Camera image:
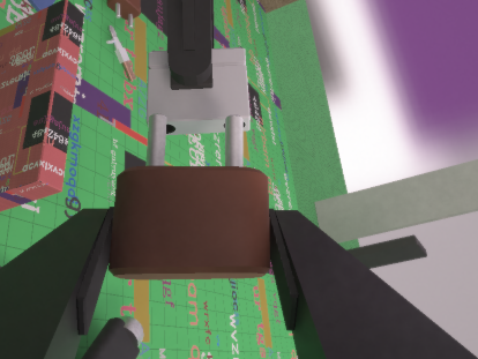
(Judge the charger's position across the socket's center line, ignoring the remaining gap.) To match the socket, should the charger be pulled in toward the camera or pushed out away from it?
Pushed out
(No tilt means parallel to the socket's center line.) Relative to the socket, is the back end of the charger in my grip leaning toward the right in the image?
No
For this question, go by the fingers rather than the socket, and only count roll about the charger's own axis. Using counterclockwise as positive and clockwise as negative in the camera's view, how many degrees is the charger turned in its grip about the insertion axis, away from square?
+3°
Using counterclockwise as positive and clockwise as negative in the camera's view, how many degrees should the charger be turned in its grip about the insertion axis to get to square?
-3°
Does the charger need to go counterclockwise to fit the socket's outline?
Yes
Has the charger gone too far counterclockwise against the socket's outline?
No
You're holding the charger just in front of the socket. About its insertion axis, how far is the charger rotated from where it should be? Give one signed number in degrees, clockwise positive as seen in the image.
+3°
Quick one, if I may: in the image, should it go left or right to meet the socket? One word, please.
right
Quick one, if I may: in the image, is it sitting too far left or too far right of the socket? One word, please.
left
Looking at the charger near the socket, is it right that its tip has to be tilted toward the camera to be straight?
No
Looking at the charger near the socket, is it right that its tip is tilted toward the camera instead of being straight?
Yes
